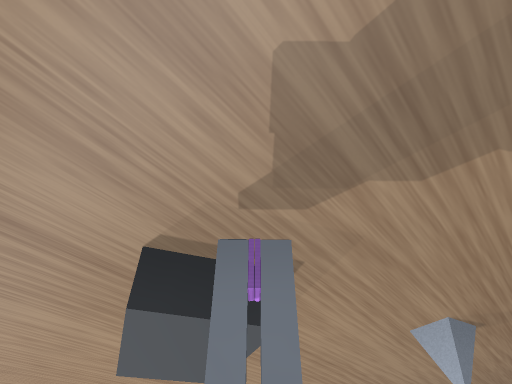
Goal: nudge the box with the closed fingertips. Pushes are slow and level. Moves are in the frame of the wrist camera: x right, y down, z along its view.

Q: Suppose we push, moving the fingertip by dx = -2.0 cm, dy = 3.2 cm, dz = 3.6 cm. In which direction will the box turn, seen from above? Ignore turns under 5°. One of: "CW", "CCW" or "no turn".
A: no turn

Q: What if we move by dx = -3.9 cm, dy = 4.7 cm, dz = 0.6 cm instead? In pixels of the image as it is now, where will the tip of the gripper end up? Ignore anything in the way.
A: (153, 363)
